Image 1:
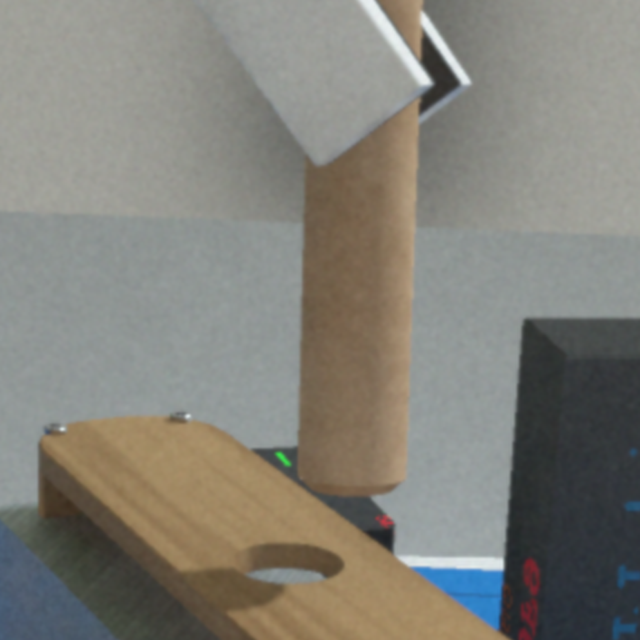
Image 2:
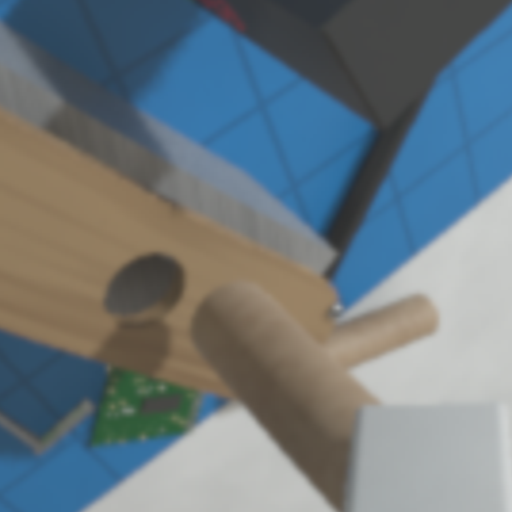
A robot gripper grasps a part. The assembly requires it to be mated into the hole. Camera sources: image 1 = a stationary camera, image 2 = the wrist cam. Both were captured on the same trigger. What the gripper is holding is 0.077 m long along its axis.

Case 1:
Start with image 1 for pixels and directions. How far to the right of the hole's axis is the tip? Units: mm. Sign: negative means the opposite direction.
9.2
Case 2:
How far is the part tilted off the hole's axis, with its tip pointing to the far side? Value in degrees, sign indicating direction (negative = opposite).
-9
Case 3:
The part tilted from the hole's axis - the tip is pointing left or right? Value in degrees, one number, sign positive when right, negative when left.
1
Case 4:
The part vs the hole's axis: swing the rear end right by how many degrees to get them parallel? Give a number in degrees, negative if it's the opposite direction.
1
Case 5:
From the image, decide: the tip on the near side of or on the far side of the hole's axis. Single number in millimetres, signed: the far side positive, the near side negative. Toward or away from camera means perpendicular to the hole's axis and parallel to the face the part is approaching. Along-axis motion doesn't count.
-3.5
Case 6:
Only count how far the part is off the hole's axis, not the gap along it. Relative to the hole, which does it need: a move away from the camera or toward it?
away
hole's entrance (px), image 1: (288, 562)
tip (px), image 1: (351, 488)
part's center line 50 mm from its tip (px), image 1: (361, 161)
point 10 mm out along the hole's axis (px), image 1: (290, 503)
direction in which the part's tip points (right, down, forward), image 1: [-0.04, 0.98, 0.19]
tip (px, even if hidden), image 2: (226, 316)
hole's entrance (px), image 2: (145, 291)
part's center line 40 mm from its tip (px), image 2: (343, 440)
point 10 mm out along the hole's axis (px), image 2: (169, 322)
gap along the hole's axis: 14.1 mm
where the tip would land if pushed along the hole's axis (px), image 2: (190, 275)
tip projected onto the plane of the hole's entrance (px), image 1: (346, 573)
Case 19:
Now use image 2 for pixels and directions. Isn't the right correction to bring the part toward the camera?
Yes
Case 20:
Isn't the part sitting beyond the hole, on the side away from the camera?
Yes
